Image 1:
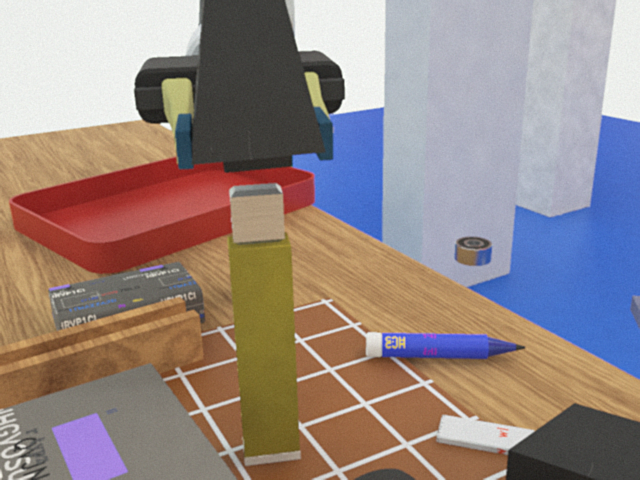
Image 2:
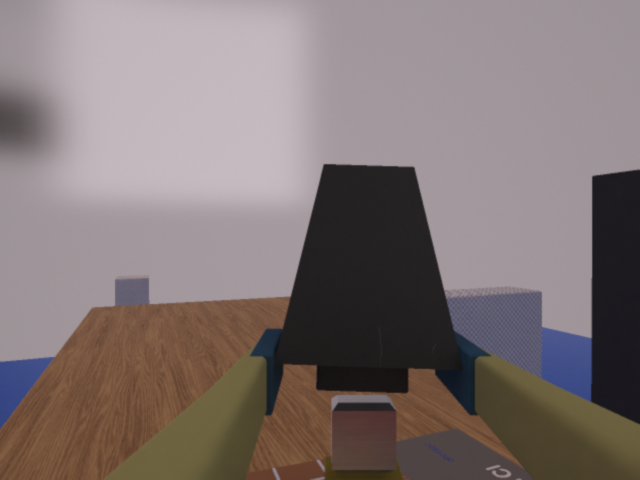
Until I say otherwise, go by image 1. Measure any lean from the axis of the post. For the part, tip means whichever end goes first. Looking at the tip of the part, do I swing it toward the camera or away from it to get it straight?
Toward

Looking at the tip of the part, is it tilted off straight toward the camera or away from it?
Away

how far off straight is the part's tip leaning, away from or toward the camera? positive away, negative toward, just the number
+6°

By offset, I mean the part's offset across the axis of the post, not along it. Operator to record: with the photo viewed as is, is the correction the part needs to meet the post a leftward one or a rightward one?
Leftward

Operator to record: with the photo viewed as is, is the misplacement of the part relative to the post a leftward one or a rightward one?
Rightward

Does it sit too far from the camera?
Yes.

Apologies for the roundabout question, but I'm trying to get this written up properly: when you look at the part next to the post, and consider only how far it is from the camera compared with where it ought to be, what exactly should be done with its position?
Move it closer to the camera

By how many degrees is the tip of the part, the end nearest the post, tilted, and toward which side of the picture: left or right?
2° to the right

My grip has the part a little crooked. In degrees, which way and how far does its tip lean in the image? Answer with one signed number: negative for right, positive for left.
-2°

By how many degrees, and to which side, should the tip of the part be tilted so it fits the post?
2° to the left
